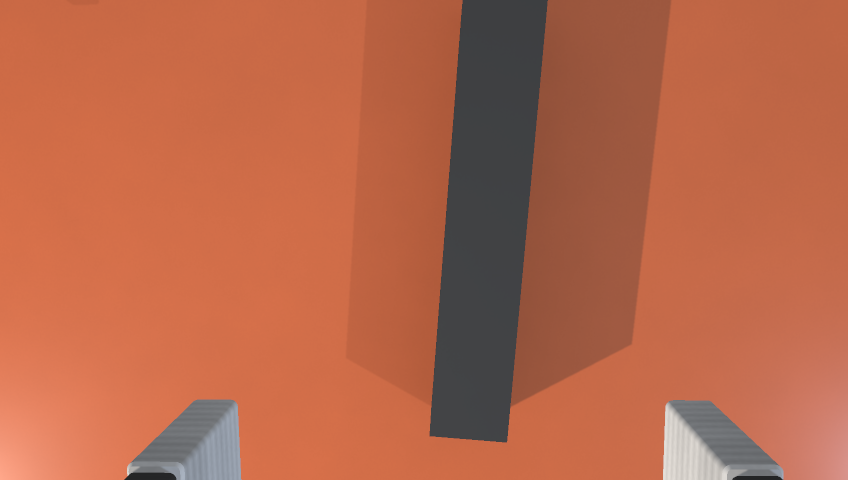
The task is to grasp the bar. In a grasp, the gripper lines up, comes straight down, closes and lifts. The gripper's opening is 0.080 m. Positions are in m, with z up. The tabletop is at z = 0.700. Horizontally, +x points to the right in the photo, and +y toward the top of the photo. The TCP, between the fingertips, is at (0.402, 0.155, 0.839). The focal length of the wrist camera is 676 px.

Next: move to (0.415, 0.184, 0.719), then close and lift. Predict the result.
It's held firmly, and lifts cleanly.
